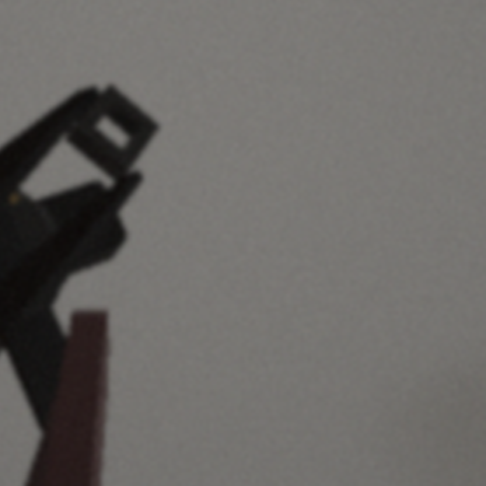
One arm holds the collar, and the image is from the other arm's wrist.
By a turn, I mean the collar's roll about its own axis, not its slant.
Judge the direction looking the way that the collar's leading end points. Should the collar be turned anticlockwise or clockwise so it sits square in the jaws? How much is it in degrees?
Anticlockwise, 29°
